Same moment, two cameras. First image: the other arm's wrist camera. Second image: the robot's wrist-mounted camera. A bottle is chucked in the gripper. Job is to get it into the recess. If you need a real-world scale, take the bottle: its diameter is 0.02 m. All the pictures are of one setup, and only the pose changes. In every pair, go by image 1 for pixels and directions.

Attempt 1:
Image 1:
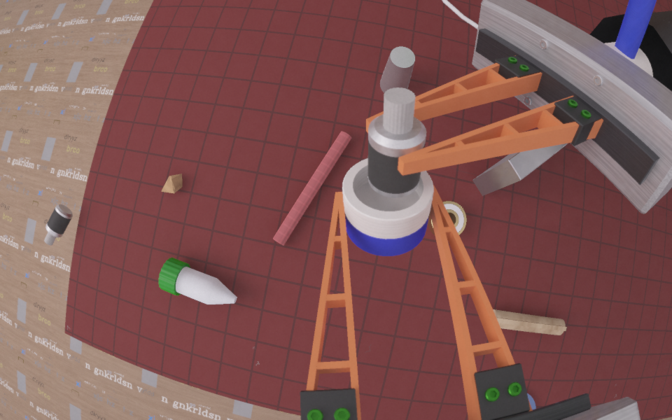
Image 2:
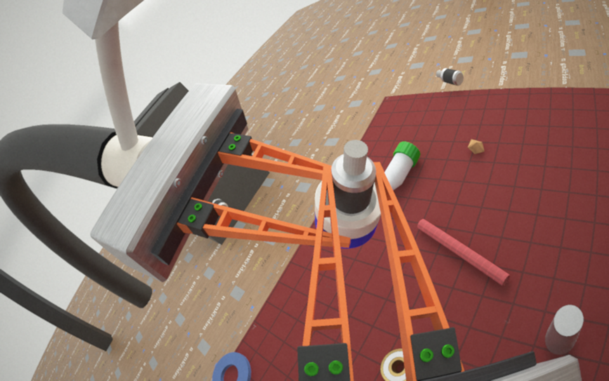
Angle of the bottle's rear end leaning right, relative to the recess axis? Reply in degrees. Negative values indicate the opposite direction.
1
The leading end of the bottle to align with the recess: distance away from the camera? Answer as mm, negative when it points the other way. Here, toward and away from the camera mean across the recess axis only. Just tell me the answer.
-1
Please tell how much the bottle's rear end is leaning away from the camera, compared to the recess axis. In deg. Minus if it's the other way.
-2
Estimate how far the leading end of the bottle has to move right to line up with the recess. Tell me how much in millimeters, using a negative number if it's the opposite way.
-2
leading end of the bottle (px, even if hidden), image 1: (393, 181)
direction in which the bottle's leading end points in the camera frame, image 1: [0.06, 0.64, 0.77]
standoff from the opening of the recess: 0 mm

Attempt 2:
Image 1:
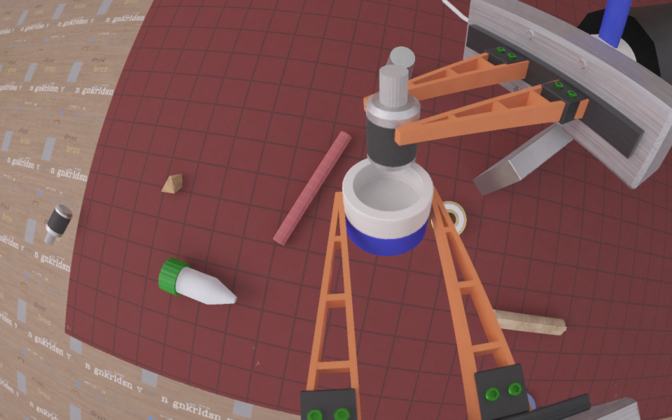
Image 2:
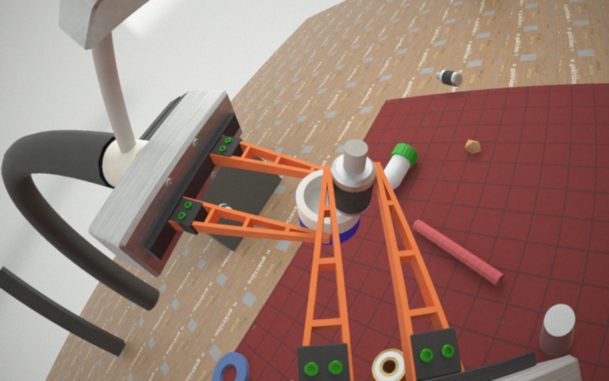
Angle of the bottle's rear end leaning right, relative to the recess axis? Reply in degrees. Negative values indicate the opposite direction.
0
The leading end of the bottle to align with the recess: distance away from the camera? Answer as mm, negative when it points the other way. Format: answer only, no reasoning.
-12
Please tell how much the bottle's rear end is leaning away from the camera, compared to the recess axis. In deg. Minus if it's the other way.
1
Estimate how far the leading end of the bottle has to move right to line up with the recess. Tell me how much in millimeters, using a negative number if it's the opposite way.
-1
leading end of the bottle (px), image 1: (391, 158)
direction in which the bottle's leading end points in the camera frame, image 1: [0.08, 0.67, 0.74]
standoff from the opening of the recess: 3 mm

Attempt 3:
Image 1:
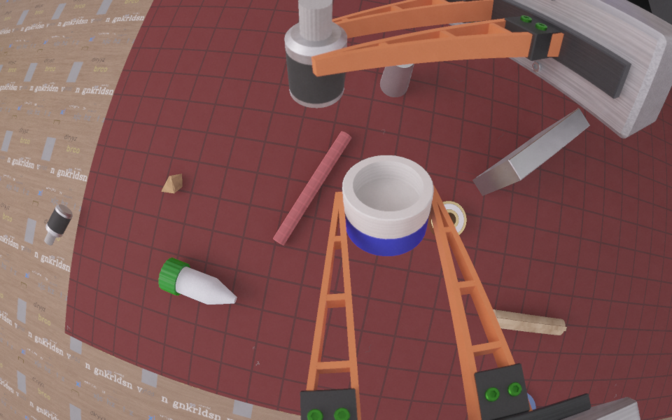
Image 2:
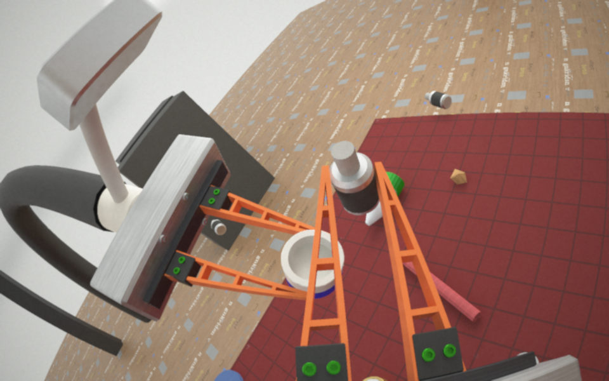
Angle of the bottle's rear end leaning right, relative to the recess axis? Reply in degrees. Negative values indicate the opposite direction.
6
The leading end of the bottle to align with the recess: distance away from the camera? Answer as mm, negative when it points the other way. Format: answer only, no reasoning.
-19
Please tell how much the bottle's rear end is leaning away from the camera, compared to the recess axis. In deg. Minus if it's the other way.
-15
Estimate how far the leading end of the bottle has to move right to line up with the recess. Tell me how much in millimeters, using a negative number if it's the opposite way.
25
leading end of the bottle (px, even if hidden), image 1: (316, 91)
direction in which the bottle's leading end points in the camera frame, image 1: [-0.03, 0.44, 0.90]
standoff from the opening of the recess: 32 mm

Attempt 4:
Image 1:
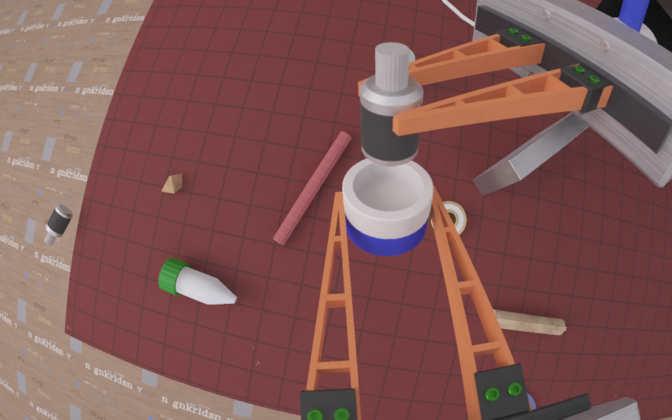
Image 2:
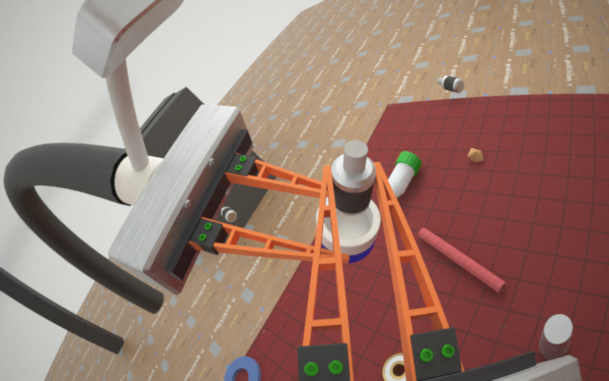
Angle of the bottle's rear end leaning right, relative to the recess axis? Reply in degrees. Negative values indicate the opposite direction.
0
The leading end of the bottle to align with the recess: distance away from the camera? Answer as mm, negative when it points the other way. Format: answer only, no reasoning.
0
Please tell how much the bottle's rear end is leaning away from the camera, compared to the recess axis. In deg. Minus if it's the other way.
0
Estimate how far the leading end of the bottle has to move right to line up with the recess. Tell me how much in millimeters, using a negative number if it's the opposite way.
0
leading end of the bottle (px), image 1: (389, 151)
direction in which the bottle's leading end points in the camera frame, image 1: [0.07, 0.66, 0.75]
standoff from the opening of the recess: 17 mm
